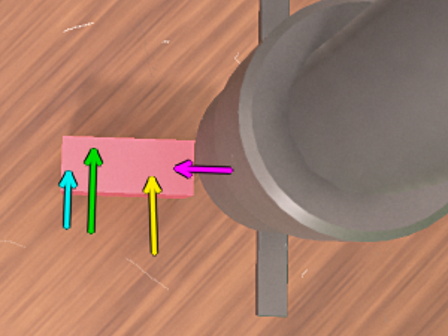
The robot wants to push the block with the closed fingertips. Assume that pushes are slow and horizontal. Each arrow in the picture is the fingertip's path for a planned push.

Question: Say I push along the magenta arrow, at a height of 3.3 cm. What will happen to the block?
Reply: It slides along with almost no turn.
